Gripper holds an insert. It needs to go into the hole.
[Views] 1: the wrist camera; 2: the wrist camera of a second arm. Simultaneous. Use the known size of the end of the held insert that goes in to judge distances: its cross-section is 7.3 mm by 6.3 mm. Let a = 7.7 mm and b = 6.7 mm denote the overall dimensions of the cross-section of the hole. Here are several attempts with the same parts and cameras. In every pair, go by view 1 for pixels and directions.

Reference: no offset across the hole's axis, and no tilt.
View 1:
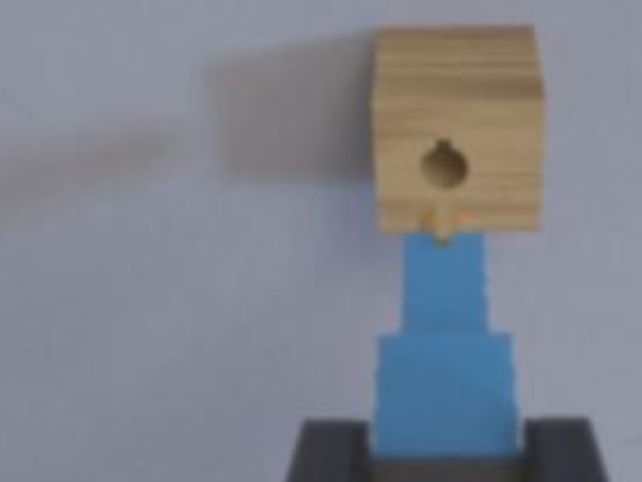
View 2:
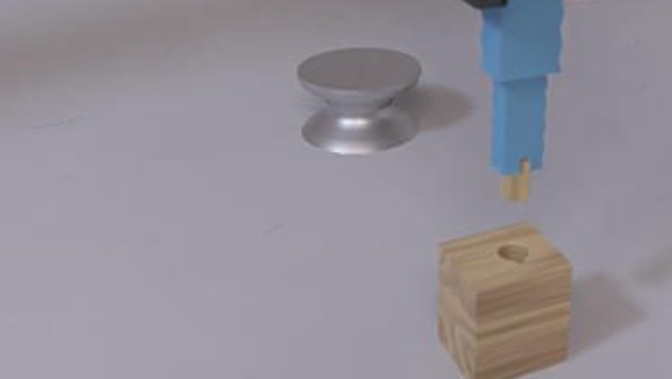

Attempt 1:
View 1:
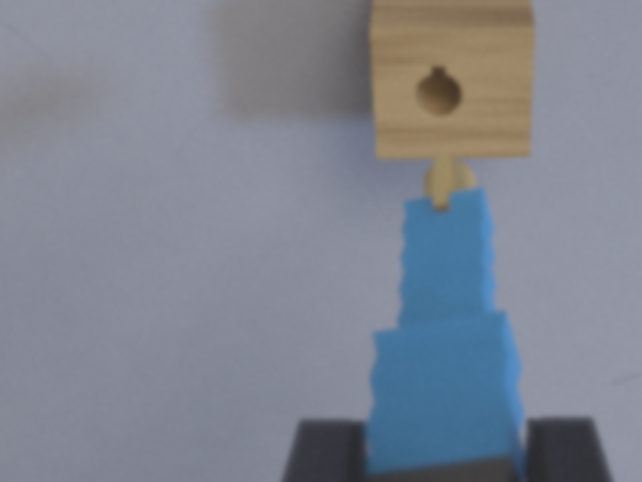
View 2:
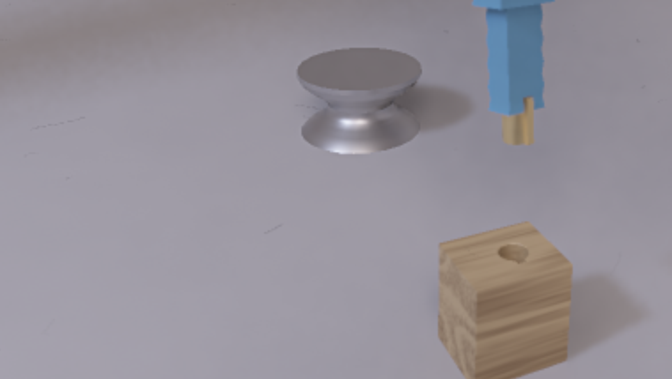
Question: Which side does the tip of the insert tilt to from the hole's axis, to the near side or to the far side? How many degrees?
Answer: near side, 9.0°

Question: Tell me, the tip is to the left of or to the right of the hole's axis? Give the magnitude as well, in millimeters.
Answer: right, 1.3 mm
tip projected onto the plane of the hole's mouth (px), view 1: (447, 79)

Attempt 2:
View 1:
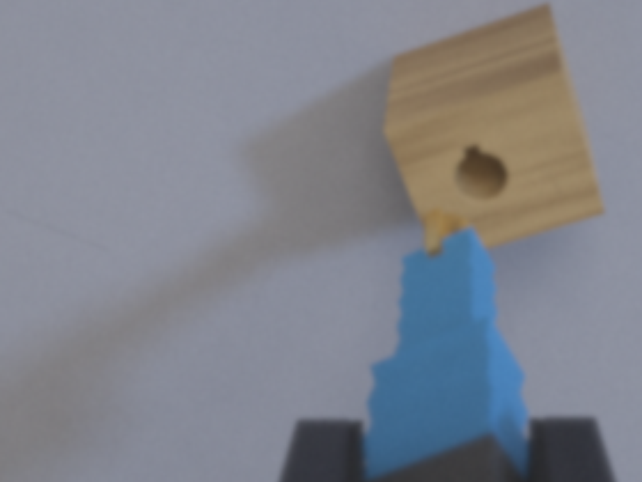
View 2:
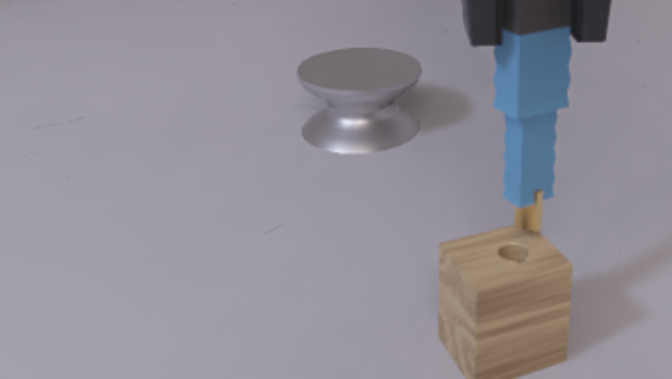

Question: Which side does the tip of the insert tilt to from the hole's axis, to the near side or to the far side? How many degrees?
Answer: near side, 1.2°

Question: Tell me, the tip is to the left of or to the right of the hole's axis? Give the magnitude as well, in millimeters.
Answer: left, 4.1 mm
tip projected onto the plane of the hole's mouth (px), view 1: (448, 222)

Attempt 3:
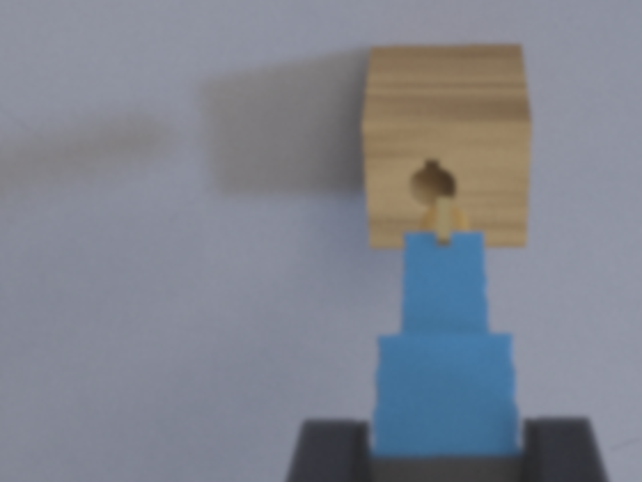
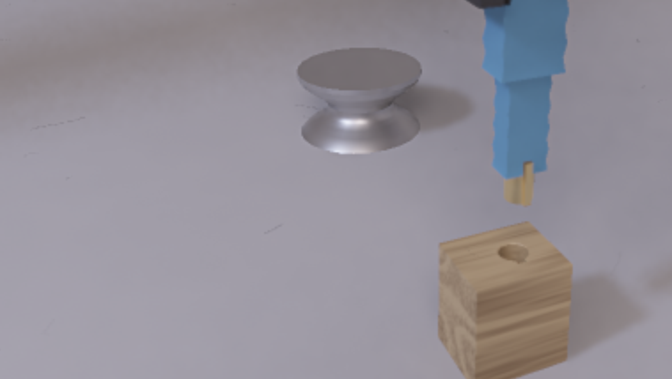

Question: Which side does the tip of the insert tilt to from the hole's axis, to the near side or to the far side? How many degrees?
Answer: far side, 0.8°

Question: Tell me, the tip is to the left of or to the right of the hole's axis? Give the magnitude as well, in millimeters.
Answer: right, 1.5 mm
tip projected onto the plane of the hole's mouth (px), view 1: (443, 161)
